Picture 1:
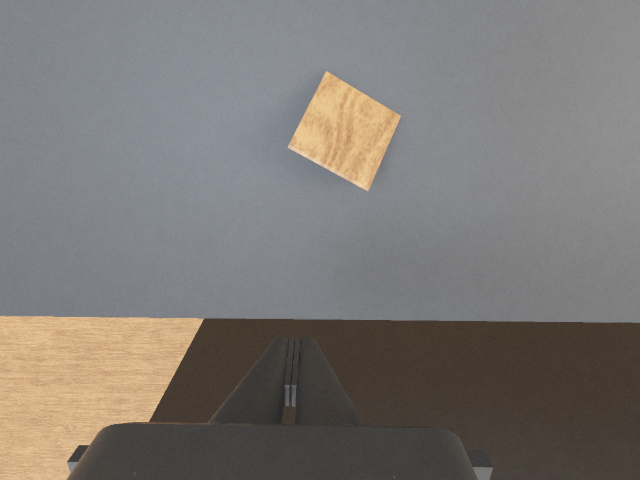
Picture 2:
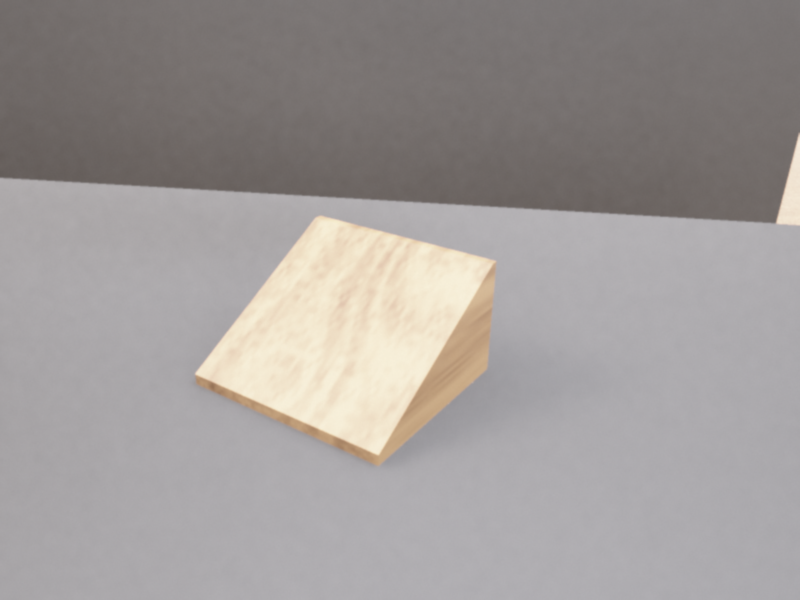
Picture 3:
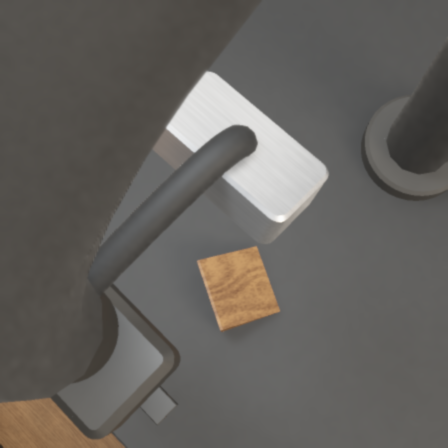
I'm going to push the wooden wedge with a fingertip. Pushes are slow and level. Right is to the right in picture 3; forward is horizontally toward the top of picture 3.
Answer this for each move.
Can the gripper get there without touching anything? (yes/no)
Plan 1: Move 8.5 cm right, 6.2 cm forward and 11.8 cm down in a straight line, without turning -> no
